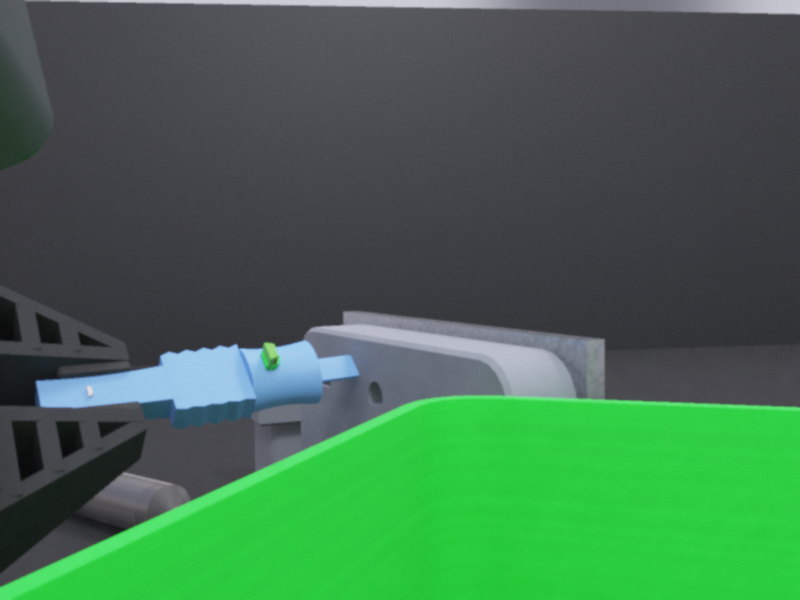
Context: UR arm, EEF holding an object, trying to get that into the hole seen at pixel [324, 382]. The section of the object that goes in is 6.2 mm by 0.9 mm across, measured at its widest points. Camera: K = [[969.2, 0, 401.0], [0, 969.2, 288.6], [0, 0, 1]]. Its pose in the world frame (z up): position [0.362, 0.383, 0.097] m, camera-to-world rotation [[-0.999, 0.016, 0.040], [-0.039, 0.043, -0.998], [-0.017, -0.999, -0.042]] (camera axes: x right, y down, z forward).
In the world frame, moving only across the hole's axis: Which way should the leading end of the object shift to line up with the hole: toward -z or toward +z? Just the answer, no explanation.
-z
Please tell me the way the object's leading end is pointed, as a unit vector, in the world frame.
[-0.87, -0.49, 0.05]
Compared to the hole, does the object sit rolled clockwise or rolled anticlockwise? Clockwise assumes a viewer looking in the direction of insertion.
Clockwise
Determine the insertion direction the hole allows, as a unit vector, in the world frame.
[-0.86, -0.51, 0.00]
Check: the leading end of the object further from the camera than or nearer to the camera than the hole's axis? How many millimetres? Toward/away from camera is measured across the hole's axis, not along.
Nearer, 19 mm
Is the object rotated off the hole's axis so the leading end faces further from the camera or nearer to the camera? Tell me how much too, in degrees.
Nearer, 1.4 degrees
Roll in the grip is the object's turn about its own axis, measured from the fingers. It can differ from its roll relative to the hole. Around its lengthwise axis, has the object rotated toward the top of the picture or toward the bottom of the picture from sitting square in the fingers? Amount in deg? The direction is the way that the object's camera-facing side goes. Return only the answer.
0.0 degrees
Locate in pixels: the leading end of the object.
[354, 366]
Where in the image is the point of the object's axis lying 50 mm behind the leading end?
[135, 395]
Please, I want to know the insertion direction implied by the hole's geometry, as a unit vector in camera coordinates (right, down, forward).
[0.88, -0.04, 0.47]
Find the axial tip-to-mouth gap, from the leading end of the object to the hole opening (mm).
0 mm
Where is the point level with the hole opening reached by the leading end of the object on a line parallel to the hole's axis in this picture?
[355, 366]
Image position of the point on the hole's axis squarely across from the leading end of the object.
[323, 382]
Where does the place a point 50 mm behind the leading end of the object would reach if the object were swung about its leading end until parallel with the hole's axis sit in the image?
[136, 383]
